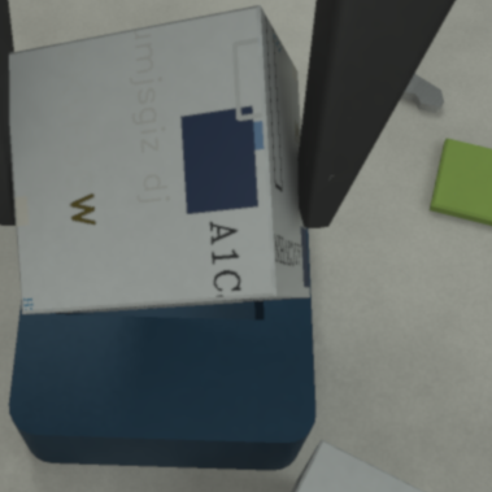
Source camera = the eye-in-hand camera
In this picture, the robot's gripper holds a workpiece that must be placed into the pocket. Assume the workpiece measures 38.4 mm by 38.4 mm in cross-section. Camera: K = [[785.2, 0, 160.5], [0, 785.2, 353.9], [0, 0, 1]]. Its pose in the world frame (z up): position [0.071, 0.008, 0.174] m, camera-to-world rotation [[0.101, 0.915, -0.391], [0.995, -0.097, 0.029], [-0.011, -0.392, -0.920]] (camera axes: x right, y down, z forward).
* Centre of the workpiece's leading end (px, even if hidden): [196, 197]
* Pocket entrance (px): [163, 227]
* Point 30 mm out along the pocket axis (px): [161, 142]
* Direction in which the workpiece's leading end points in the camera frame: [0.32, -0.06, 0.94]
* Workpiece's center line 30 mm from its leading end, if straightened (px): [203, 77]
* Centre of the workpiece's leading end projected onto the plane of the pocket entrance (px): [192, 285]
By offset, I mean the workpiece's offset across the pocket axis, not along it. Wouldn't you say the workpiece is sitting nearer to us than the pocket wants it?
Yes
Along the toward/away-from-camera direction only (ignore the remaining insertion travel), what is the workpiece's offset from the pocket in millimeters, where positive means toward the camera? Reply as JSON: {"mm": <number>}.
{"mm": 14.7}
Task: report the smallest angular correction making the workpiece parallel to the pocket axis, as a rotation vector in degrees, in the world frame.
[-21, -24, 0]
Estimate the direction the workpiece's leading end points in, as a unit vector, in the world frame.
[-0.40, 0.35, -0.85]
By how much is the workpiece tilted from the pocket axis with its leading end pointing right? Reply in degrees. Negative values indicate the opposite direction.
18
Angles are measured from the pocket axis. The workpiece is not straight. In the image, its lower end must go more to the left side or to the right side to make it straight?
left
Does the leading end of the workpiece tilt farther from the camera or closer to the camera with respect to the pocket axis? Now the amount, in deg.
Farther, 27 degrees
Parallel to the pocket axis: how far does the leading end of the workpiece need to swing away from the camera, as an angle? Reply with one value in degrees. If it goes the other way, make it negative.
-27
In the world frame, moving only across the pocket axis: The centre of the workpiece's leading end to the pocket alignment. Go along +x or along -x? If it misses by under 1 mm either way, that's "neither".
-x
